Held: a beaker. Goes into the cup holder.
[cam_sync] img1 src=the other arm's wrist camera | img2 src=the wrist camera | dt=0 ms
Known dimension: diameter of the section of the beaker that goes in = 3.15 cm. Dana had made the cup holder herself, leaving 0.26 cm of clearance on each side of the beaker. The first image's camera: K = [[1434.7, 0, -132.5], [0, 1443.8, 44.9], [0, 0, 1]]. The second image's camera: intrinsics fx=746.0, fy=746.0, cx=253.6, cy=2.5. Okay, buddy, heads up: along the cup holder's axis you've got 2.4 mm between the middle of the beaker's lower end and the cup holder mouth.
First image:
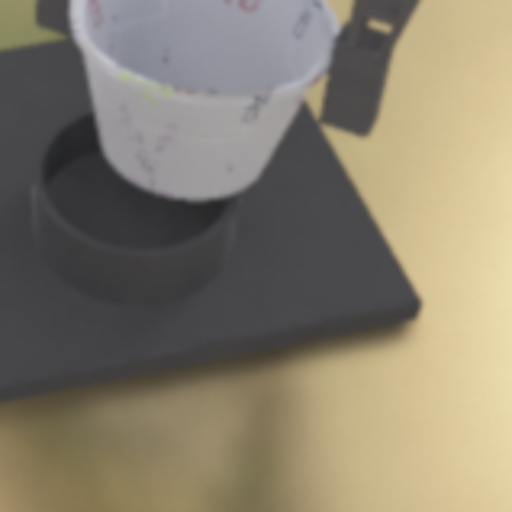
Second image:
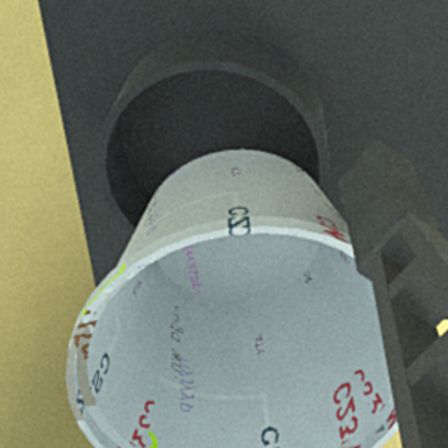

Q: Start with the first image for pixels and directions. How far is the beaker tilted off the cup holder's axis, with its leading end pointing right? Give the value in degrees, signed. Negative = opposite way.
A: -2

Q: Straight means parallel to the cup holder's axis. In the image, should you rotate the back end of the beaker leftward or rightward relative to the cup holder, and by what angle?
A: Leftward, 2°

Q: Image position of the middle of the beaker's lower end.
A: (182, 144)

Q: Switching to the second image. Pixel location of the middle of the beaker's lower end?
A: (237, 228)

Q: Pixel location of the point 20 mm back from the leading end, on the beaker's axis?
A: (245, 316)

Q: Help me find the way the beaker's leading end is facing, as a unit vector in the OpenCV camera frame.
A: [-0.08, -0.36, 0.93]

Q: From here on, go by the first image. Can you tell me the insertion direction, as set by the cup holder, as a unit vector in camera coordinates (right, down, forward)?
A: [0.07, 0.73, 0.68]

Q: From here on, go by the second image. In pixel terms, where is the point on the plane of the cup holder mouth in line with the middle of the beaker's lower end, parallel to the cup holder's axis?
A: (237, 220)

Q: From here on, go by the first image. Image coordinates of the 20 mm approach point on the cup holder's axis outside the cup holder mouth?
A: (142, 102)

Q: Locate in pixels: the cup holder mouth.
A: (136, 174)

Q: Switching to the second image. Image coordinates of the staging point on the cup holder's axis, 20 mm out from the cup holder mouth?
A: (198, 239)

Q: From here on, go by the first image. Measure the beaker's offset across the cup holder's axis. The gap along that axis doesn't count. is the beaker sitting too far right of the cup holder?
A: yes

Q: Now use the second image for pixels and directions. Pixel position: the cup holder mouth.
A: (212, 169)

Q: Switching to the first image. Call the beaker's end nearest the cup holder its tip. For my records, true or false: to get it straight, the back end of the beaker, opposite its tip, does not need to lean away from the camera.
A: True

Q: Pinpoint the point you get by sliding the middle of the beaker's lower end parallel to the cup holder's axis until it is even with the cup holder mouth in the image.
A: (181, 153)

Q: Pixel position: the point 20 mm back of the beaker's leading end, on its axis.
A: (196, 62)

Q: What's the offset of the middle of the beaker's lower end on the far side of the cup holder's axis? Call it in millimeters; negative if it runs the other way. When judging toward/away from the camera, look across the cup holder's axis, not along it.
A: 7.1

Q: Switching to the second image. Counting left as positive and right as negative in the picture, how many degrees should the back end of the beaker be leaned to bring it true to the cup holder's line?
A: 8°

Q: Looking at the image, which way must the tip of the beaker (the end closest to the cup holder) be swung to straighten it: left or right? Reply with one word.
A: right
